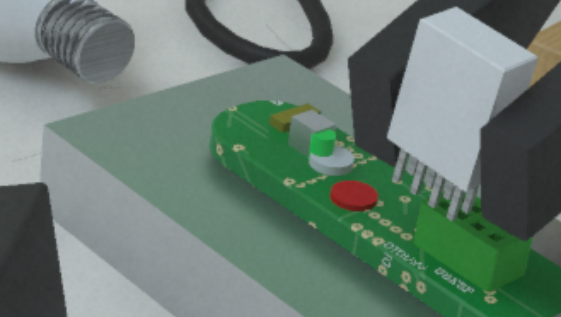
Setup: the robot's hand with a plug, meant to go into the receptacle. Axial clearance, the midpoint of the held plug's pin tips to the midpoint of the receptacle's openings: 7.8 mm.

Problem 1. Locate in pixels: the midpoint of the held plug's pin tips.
(431, 195)
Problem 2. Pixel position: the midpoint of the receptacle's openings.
(477, 216)
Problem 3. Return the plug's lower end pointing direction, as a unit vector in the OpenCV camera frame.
[-0.24, 0.85, 0.46]
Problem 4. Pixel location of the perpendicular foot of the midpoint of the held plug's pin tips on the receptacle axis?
(486, 173)
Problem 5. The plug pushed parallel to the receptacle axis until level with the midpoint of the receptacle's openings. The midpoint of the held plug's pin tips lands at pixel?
(422, 240)
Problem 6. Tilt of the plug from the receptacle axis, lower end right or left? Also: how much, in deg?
Left, 5°
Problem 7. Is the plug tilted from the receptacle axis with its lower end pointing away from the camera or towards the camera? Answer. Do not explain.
Away
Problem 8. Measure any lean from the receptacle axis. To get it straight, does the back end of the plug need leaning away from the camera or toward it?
Away from the camera
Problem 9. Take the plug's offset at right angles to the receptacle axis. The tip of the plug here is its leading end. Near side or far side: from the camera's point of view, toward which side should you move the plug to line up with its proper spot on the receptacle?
Far side
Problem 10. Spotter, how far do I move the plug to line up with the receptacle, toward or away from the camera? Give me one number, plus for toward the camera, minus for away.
-10 mm
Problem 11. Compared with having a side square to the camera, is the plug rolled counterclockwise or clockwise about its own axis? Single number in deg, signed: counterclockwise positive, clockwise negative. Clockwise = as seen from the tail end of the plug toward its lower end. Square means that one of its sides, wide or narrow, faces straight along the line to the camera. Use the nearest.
-30
